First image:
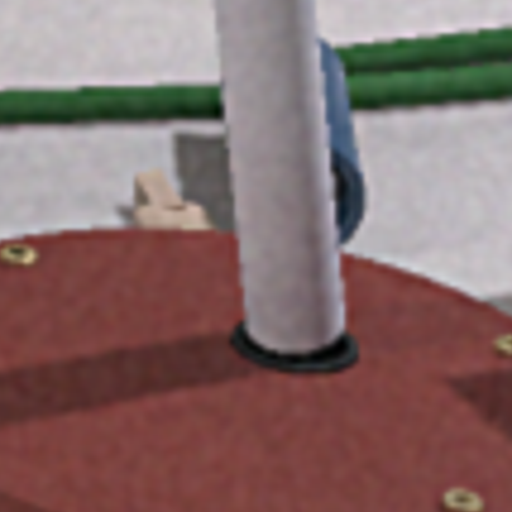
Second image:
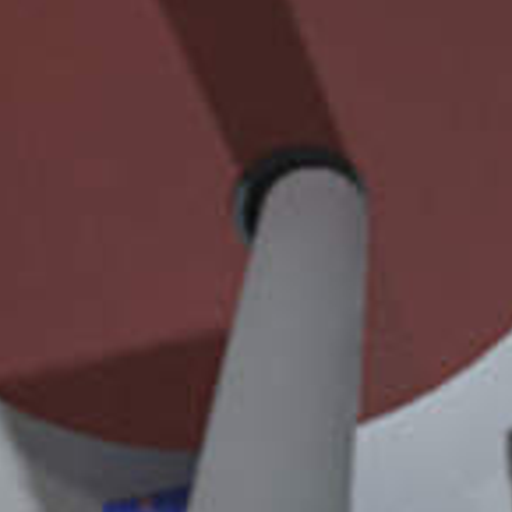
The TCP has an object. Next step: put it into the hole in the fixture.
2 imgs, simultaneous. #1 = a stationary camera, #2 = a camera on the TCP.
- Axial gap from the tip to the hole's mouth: 2.0 mm
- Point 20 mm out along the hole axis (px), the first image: (308, 217)
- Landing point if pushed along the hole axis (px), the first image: (294, 335)
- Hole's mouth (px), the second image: (301, 211)
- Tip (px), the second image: (314, 220)
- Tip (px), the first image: (295, 323)
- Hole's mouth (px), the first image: (295, 340)
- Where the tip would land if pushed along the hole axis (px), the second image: (313, 213)
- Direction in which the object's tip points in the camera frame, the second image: [0.01, -0.44, 0.90]
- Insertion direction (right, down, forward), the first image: [-0.03, 0.96, 0.29]
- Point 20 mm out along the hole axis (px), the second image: (316, 288)
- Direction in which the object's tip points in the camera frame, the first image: [0.17, 0.88, 0.44]
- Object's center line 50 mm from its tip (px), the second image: (295, 351)

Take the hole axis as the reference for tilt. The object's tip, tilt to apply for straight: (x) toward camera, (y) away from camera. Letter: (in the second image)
x

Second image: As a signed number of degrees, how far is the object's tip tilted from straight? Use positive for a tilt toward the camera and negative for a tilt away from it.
-14°
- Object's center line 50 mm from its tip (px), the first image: (267, 39)
